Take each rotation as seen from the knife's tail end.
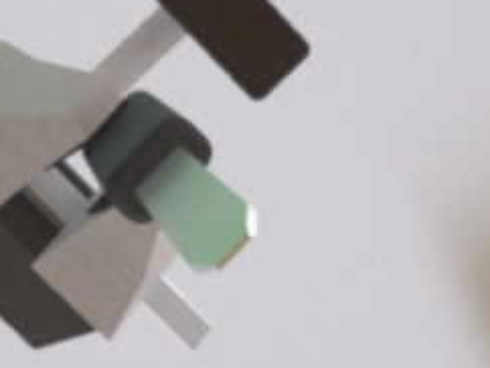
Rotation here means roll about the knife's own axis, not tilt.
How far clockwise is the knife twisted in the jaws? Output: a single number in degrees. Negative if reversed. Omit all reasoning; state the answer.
2.1
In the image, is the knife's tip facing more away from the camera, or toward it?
toward
